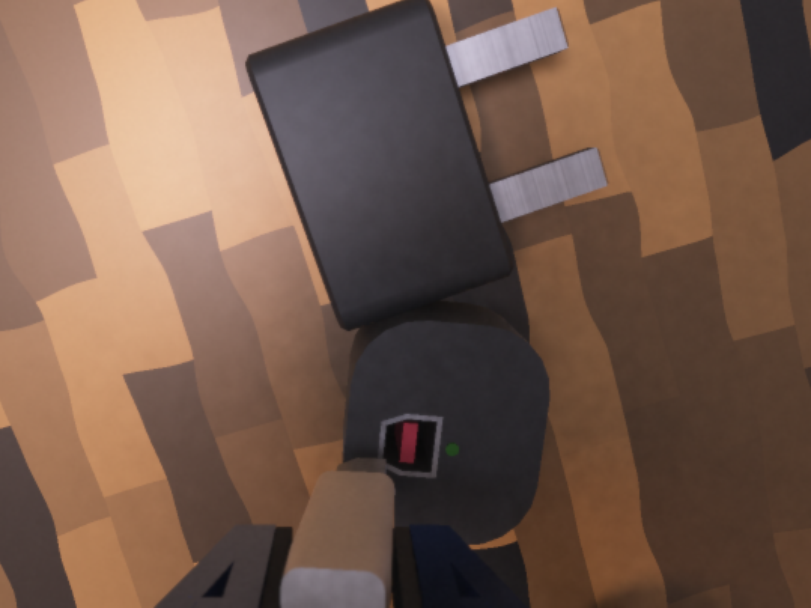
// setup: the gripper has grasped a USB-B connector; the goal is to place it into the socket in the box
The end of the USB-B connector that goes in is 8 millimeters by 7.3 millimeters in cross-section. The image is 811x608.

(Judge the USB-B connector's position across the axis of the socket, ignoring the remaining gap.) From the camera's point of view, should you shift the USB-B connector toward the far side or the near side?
The near side
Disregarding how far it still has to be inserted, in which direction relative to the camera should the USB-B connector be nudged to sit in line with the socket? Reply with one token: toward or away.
toward
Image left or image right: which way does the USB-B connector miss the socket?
Image left
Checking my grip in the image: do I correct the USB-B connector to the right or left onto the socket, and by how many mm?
Right, 8.0 mm
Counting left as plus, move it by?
-8.0 mm
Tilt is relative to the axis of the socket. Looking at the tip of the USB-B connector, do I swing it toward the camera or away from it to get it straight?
Toward
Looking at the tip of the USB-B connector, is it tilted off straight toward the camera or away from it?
Away
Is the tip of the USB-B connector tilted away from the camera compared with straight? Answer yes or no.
yes
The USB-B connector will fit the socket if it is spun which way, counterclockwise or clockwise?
clockwise
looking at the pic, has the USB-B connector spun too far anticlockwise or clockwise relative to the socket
anticlockwise
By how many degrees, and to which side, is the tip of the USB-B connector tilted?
4° to the right
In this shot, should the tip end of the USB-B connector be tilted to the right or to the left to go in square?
It should be tilted to the left.
